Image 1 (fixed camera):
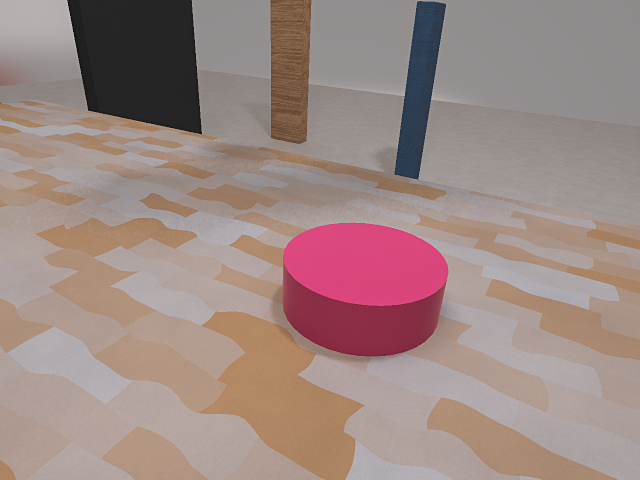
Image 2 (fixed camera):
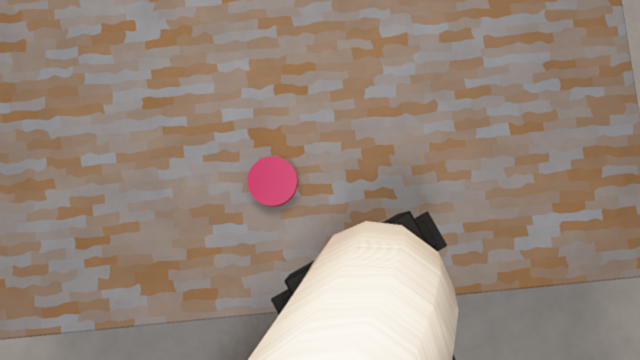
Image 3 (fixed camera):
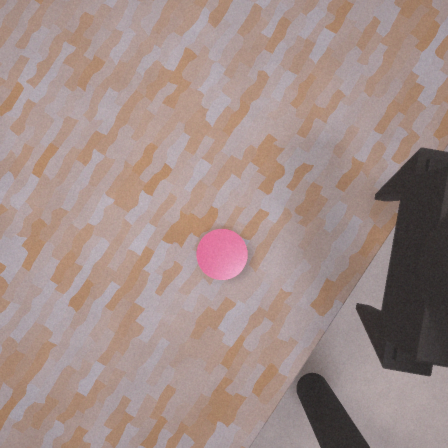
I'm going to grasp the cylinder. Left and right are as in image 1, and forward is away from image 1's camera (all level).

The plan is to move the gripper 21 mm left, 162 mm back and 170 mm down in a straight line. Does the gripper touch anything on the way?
Yes
